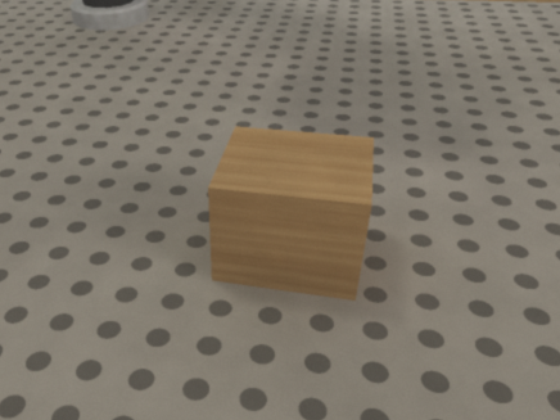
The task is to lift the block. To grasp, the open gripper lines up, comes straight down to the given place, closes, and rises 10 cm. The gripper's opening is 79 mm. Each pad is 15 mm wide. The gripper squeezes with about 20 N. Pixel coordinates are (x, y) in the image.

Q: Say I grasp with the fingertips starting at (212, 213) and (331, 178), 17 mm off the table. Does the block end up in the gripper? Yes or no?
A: No
